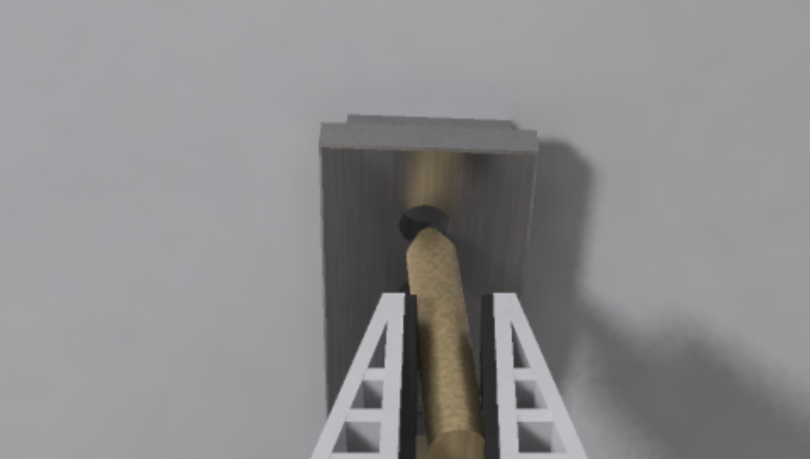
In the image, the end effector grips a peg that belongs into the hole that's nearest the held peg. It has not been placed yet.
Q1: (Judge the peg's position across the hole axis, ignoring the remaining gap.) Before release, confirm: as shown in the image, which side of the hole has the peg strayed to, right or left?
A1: Right

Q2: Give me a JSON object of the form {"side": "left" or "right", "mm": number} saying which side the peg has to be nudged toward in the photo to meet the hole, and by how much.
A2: {"side": "left", "mm": 0.7}

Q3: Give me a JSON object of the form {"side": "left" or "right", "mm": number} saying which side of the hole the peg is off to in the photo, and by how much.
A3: {"side": "right", "mm": 0.7}

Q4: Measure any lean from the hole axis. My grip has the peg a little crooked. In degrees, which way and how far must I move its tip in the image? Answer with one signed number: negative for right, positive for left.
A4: -5°

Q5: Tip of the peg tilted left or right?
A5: Left

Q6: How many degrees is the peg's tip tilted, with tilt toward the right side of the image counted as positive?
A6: -5°

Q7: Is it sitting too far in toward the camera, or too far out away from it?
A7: Too far out away from it

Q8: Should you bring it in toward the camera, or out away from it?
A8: In toward the camera

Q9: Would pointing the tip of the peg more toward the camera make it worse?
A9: No

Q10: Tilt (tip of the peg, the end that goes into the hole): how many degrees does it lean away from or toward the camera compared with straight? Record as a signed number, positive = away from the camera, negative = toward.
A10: 4°

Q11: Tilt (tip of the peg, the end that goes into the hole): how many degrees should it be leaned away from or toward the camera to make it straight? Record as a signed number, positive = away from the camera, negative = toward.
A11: -4°
